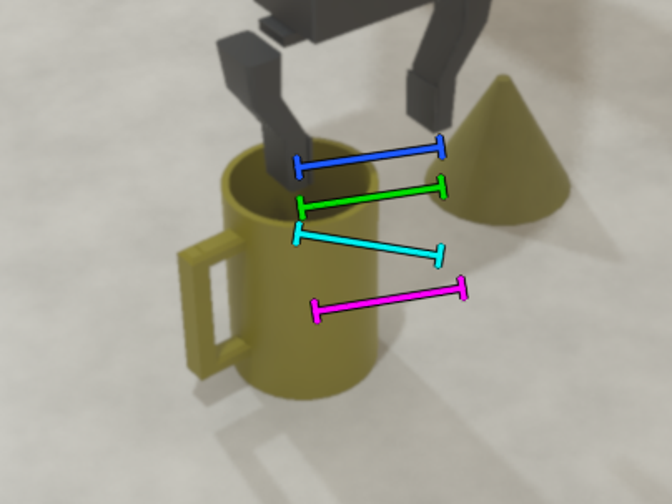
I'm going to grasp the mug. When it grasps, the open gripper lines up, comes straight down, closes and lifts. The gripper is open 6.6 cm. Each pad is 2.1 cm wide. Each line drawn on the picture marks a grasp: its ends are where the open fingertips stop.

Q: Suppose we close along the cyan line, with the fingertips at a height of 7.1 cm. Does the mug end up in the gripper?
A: Yes
